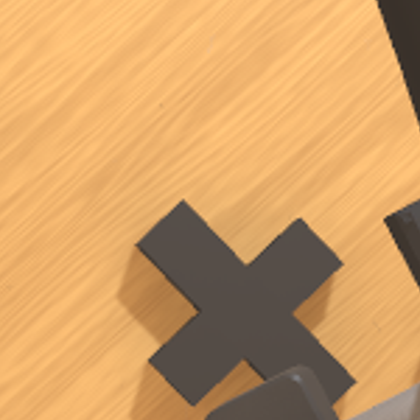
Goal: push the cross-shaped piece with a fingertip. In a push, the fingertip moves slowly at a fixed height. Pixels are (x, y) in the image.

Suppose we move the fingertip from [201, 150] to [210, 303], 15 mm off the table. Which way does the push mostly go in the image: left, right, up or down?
down

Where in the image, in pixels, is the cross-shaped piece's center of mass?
[244, 312]

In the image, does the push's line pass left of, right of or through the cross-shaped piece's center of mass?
Left of it

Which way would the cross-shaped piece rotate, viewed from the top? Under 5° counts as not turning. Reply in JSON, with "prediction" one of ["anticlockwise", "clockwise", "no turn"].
{"prediction": "anticlockwise"}
